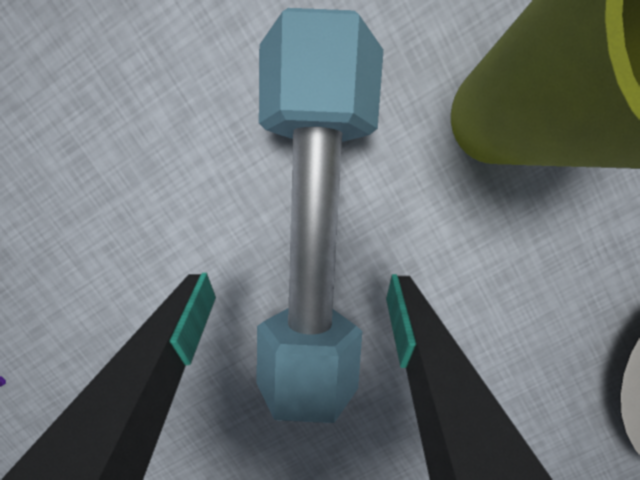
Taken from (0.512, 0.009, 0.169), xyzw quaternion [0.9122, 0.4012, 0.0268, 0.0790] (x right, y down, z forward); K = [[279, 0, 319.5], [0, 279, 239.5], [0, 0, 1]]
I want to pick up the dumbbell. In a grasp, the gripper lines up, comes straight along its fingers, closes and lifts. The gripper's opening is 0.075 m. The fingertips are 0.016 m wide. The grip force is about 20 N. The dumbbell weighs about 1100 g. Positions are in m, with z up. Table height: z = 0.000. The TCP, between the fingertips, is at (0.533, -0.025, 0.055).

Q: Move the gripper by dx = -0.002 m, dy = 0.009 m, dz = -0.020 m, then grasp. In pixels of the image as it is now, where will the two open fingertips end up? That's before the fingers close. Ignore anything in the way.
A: (238, 257) and (391, 258)

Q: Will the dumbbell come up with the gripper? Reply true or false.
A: false
